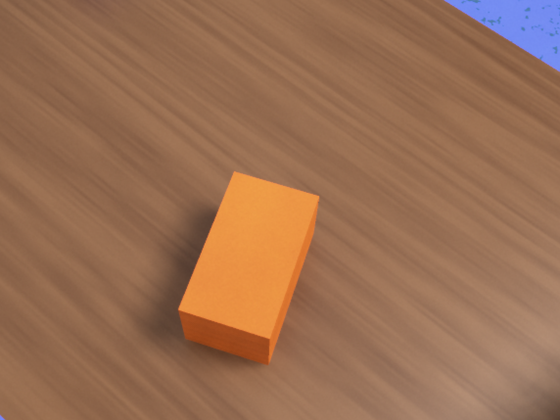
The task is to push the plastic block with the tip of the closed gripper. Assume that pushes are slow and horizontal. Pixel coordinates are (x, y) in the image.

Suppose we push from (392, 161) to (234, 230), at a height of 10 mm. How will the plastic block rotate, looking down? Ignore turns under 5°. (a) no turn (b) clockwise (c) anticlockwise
c
